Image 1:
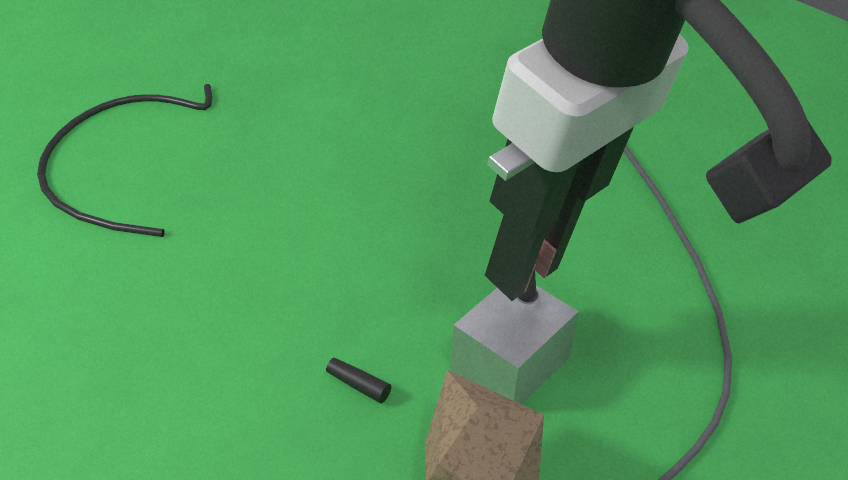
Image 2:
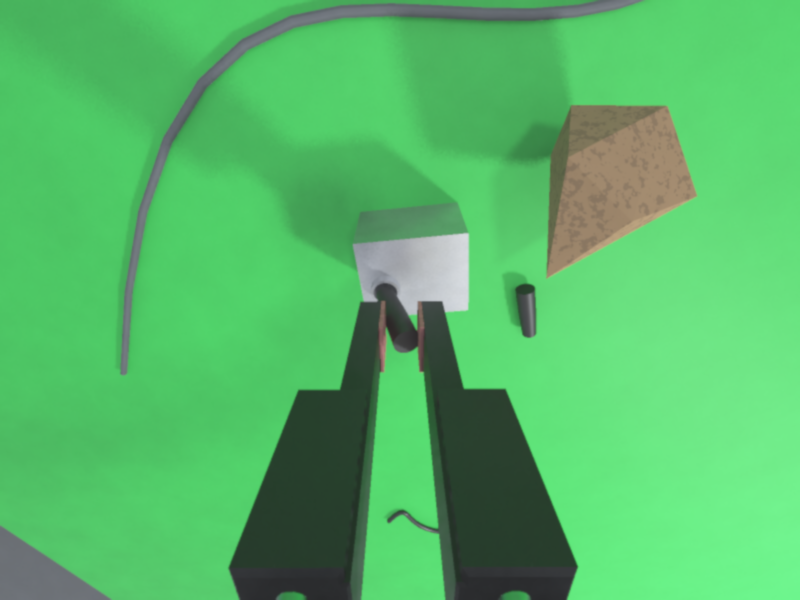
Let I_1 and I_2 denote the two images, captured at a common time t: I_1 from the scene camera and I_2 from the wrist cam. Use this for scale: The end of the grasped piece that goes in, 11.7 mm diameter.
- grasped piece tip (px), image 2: [385, 294]
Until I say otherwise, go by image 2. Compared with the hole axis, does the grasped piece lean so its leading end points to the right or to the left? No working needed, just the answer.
left
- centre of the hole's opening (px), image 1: [527, 294]
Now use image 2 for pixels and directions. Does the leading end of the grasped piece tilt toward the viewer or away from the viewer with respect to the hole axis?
away
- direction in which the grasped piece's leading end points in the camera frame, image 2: [-0.27, -0.55, 0.79]
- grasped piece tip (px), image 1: [528, 292]
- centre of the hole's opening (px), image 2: [385, 293]
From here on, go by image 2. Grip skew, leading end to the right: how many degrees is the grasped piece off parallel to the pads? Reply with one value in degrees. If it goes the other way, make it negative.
-16
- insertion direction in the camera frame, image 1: [-0.01, 0.72, 0.70]
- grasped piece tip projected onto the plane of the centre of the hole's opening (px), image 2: [385, 293]
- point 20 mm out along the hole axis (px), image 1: [531, 270]
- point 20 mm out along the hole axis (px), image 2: [384, 316]
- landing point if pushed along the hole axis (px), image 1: [527, 294]
